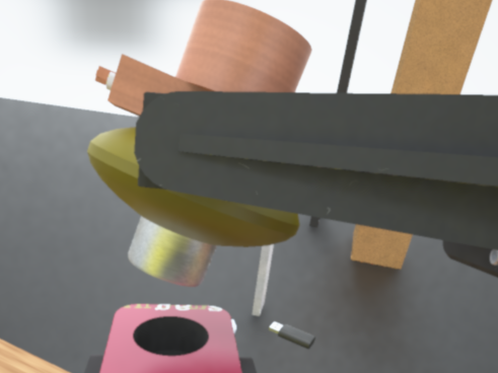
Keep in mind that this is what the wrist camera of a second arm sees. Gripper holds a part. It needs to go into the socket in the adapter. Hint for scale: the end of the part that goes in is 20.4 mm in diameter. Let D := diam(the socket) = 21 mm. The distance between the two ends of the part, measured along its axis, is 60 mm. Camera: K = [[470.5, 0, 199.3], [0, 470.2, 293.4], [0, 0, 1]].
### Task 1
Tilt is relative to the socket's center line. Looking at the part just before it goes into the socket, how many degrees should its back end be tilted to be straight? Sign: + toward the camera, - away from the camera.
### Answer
+9°
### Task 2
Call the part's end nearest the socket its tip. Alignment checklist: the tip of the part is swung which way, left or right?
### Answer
left
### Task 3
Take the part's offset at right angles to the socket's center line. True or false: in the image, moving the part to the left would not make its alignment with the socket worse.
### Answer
False
